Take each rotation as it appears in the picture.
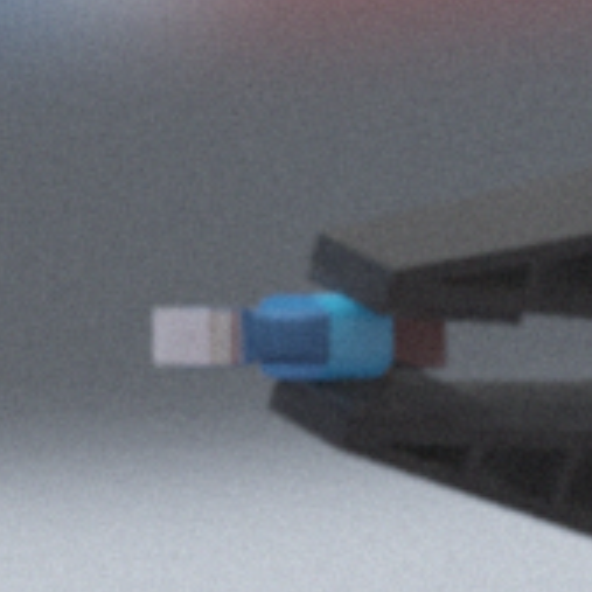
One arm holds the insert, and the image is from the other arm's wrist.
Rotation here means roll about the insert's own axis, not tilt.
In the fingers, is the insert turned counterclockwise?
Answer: Yes
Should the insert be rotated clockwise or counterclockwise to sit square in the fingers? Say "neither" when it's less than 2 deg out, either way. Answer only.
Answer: Clockwise
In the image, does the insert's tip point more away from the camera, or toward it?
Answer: Toward
